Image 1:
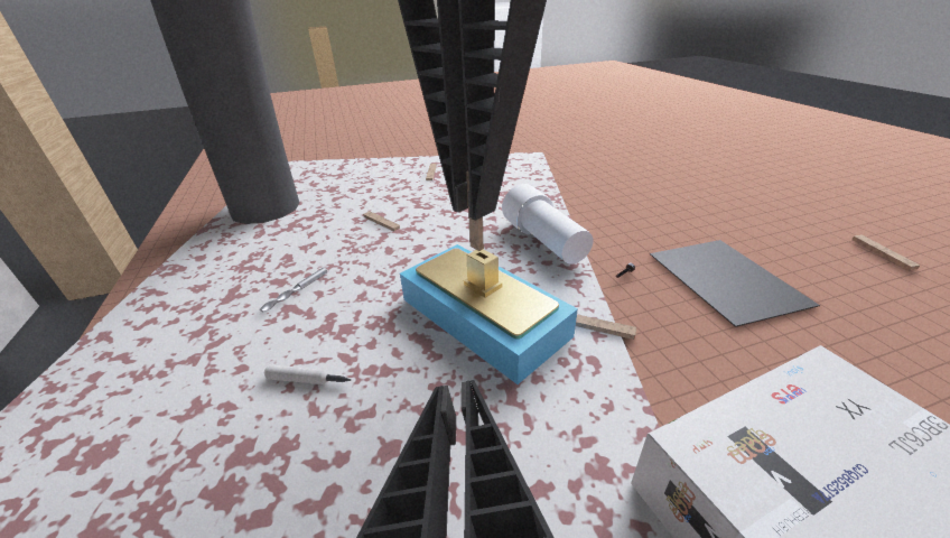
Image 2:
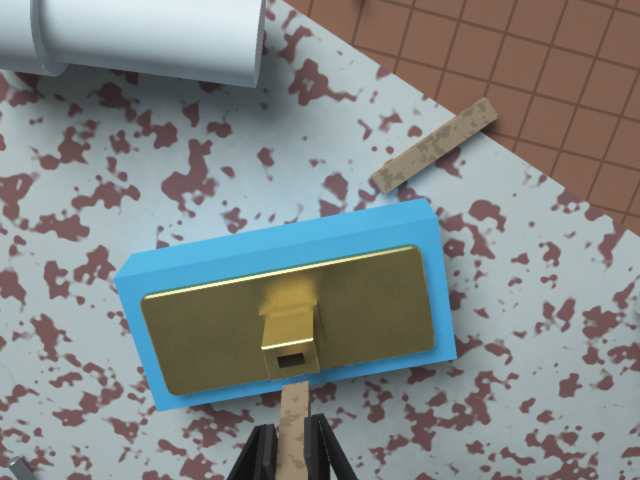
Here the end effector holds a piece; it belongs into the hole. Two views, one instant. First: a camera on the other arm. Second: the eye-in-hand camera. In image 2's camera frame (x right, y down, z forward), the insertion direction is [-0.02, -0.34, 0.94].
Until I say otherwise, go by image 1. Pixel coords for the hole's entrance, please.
x=482, y=255
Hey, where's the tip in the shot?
x=476, y=248
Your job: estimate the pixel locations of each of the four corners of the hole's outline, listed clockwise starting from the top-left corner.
x=475, y=254, x=479, y=251, x=489, y=256, x=484, y=259
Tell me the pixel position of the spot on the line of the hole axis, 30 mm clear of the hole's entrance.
x=481, y=214
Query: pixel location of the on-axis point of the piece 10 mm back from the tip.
x=476, y=234
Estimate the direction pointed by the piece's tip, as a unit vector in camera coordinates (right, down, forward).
[0.03, 0.82, 0.57]
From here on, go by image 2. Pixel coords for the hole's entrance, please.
x=291, y=360
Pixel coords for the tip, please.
x=296, y=387
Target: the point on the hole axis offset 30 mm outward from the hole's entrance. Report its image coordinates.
x=288, y=415
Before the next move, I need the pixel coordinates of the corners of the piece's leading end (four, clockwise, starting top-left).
x=284, y=386, x=307, y=381, x=309, y=389, x=286, y=393
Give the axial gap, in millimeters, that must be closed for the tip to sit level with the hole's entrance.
8 mm
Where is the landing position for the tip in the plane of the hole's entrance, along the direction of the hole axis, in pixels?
x=297, y=373
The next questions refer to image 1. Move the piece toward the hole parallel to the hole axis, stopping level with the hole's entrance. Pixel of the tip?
x=477, y=259
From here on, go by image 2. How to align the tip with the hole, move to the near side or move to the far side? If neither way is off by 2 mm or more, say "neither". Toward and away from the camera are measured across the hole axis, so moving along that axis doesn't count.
Near side
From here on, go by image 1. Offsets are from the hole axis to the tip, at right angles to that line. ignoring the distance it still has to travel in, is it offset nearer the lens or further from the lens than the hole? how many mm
nearer the lens, 4 mm
